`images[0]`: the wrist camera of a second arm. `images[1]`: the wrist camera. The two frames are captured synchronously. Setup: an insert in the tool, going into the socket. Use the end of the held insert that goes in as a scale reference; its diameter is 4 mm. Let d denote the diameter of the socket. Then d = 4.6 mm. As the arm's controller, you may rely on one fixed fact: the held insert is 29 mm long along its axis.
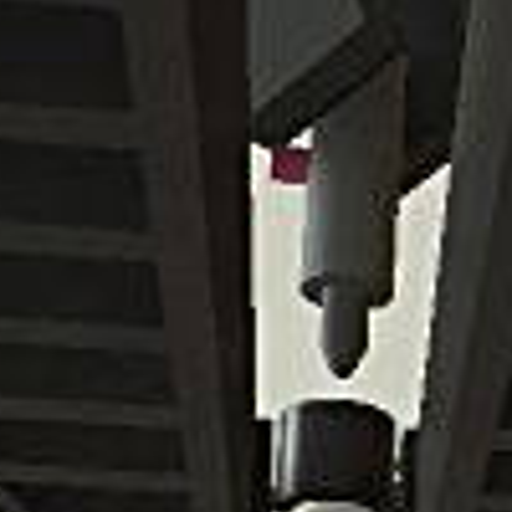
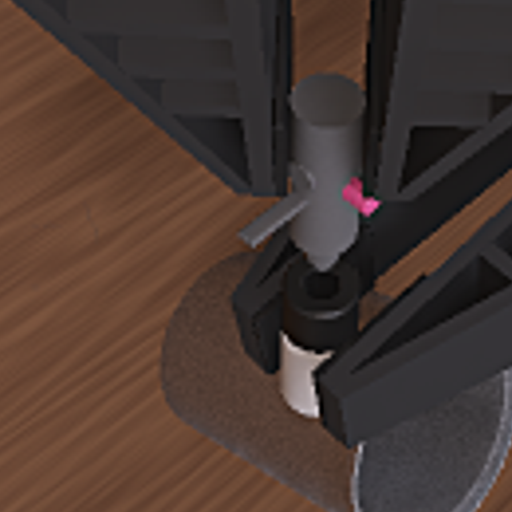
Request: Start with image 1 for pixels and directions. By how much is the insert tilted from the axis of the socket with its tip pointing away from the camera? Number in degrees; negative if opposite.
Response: 0

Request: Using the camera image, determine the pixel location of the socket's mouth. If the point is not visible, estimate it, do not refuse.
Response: (339, 417)

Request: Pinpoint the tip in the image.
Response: (341, 374)

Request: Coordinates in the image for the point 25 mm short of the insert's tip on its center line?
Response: (358, 97)

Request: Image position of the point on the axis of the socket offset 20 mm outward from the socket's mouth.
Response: (352, 192)

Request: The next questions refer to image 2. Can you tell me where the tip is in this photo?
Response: (322, 265)

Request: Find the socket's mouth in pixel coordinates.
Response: (321, 283)

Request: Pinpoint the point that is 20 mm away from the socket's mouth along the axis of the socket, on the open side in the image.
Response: (325, 178)

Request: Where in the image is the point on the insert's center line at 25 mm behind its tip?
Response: (327, 126)

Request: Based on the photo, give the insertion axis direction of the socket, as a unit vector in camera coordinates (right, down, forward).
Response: [-0.11, 0.61, 0.78]

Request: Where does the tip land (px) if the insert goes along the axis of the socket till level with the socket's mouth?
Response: (321, 283)

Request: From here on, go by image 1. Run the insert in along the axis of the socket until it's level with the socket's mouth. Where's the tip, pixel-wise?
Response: (339, 417)
